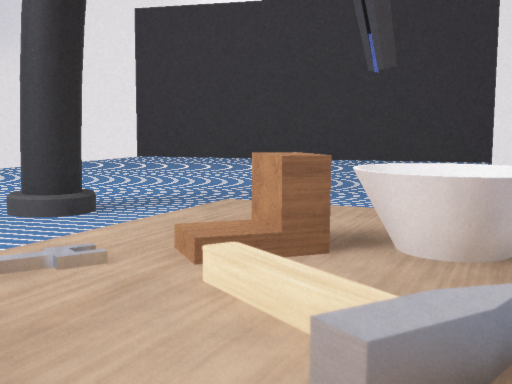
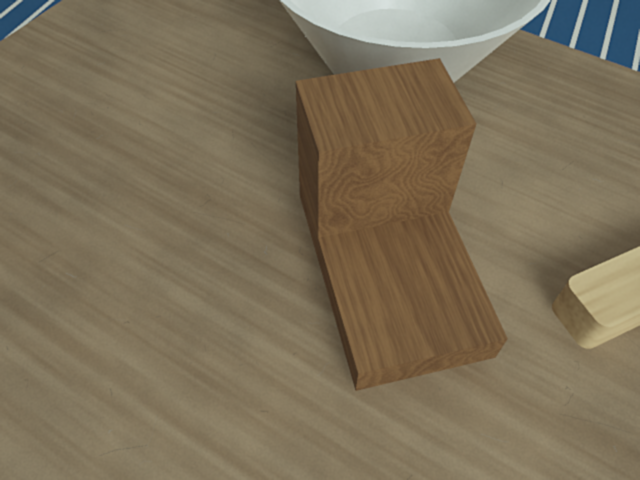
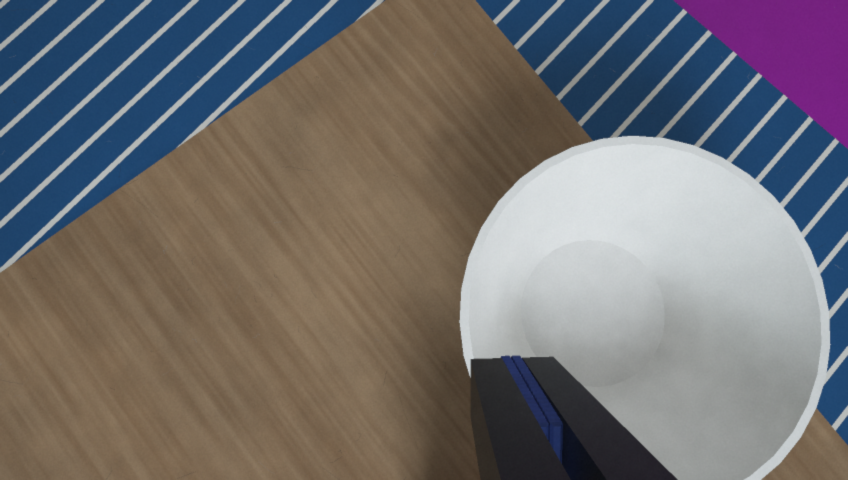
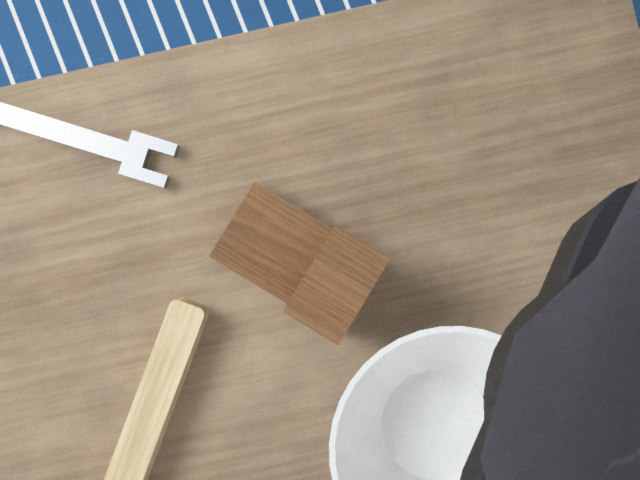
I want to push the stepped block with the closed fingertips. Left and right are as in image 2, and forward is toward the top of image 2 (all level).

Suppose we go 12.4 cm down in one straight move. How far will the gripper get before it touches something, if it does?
About 7.5 cm
